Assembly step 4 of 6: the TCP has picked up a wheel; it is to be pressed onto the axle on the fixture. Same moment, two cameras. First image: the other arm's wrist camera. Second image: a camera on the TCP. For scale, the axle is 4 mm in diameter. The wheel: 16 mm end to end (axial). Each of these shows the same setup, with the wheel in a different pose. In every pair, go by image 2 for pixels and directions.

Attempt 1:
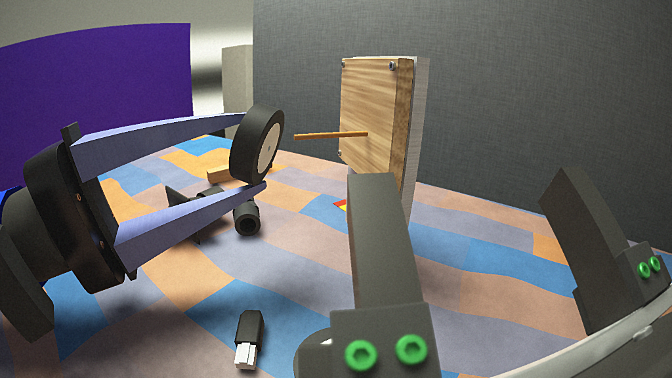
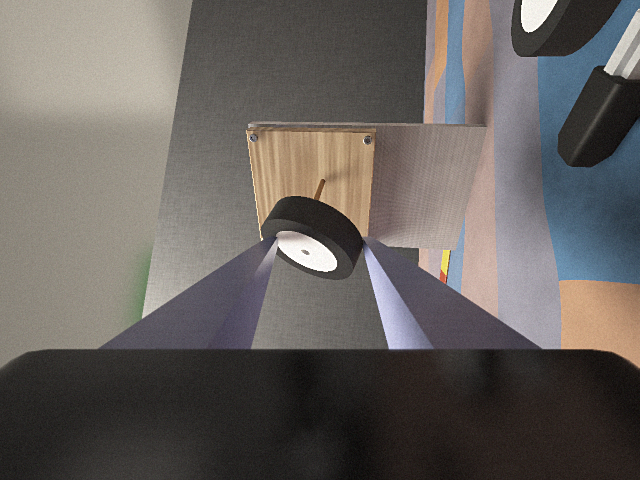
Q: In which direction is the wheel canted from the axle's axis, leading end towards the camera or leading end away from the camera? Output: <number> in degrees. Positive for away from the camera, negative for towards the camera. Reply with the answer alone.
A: -30
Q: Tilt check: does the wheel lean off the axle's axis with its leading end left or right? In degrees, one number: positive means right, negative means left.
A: 9
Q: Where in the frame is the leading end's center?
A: (317, 229)

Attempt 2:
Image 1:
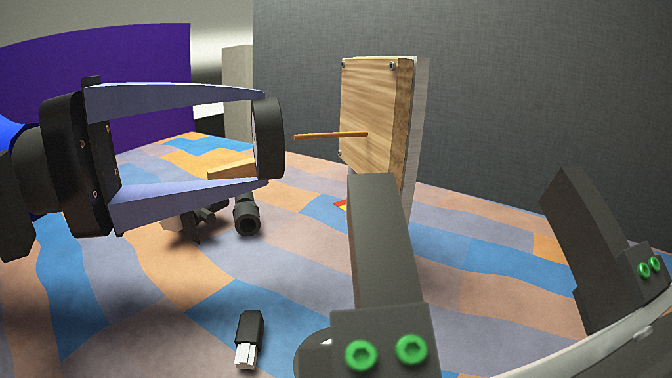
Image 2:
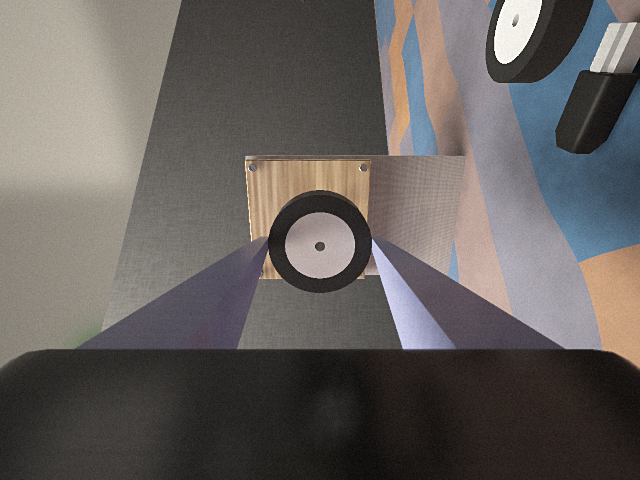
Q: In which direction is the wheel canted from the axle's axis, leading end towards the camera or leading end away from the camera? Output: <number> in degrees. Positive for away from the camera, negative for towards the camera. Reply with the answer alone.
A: 1
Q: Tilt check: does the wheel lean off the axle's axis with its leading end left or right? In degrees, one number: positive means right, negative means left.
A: 0
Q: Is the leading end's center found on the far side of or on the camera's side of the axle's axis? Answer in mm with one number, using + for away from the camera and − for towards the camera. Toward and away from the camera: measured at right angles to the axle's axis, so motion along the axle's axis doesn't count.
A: 1.0
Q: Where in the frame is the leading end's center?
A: (319, 237)

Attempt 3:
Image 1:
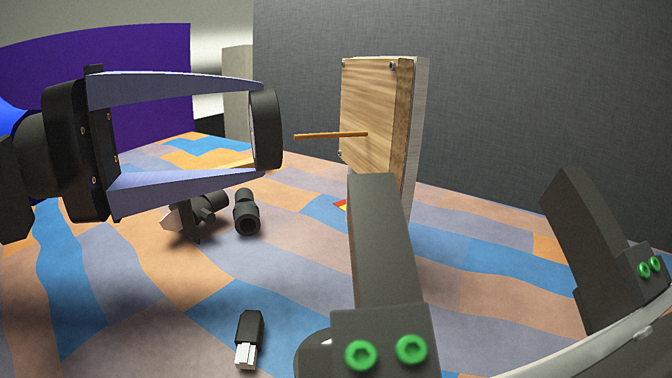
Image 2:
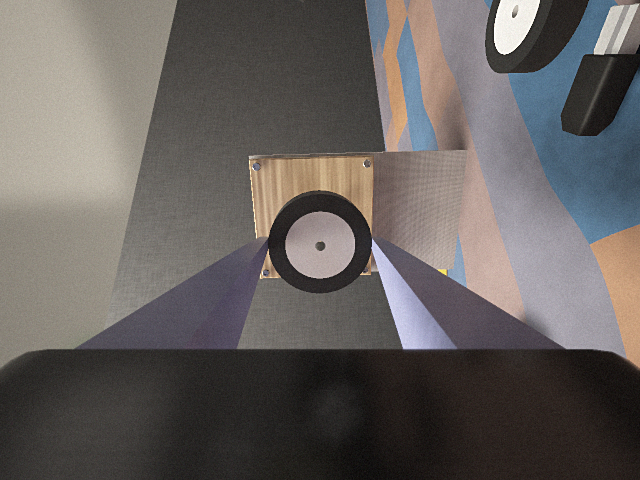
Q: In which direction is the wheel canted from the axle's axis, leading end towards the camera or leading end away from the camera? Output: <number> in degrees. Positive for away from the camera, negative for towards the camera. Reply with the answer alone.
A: 2
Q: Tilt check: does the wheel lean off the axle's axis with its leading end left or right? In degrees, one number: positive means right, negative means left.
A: -1
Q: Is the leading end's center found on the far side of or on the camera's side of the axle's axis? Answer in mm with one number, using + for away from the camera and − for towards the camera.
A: 3.9
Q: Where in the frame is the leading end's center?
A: (319, 237)

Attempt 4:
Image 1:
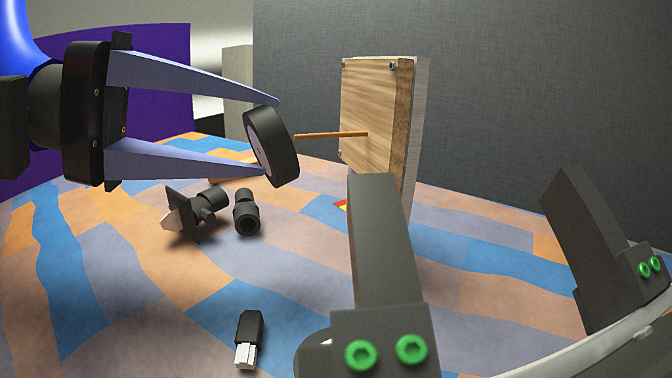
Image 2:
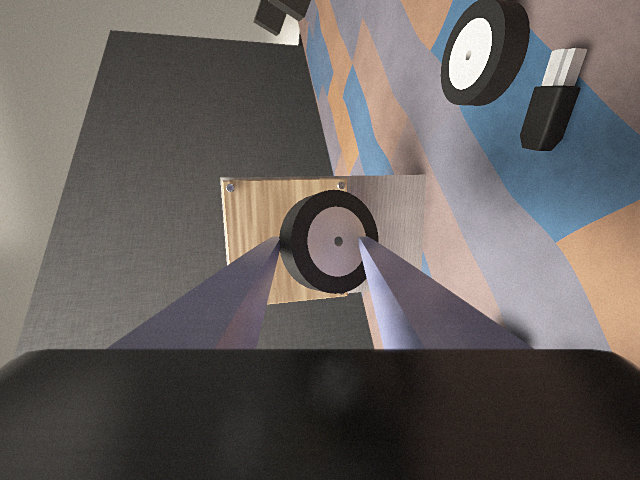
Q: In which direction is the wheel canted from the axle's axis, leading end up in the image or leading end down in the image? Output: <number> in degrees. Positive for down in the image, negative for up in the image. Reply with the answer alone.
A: 11
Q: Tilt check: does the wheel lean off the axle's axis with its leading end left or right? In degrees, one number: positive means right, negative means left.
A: -17
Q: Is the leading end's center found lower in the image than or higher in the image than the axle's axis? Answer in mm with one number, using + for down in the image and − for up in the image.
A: -0.8
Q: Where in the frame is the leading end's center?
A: (323, 242)
